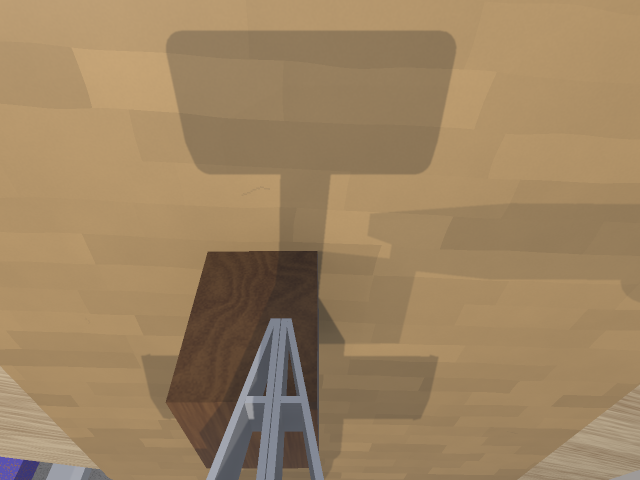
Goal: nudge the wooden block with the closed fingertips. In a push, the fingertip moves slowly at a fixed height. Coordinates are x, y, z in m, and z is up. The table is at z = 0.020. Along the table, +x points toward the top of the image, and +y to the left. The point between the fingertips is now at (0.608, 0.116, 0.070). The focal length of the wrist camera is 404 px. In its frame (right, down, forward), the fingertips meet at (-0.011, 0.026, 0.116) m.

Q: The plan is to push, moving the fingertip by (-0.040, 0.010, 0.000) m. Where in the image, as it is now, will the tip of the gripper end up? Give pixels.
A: (260, 392)

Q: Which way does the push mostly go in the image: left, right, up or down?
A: down

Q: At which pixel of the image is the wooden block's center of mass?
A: (262, 358)

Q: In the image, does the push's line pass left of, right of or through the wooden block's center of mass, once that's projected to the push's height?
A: Through it

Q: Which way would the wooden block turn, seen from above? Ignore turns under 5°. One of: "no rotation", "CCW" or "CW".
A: no rotation

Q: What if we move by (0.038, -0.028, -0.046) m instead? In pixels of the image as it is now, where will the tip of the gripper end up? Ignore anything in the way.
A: (378, 128)

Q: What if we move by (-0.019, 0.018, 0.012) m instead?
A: (223, 400)
